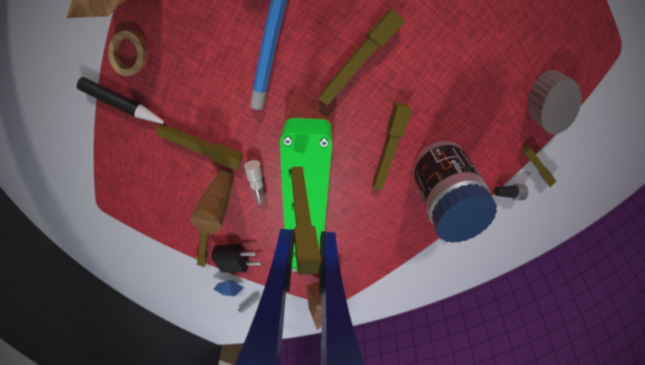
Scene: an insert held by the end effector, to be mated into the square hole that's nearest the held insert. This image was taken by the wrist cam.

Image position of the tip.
[296, 171]

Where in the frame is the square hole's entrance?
[294, 173]

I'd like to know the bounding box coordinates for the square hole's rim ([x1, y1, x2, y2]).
[288, 168, 300, 178]

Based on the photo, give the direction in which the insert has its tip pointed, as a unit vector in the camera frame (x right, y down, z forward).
[-0.15, -0.63, 0.76]

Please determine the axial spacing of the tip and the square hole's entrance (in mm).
11 mm

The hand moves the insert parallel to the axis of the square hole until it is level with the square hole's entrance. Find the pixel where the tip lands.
[298, 161]

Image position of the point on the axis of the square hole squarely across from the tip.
[292, 183]

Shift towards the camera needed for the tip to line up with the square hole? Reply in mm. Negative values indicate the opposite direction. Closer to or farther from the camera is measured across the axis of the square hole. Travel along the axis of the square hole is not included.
-11

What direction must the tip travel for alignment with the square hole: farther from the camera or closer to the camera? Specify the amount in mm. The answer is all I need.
Farther, 11 mm

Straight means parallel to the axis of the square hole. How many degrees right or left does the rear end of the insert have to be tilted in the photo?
9° left.

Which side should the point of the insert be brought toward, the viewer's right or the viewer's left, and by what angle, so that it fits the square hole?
The viewer's right, 9°

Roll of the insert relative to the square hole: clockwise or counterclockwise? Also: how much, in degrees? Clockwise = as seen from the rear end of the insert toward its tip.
Can't tell exactly from this view: somewhere between 19 degrees clockwise and 10 degrees counterclockwise. I'd look again from closer, or from another side.
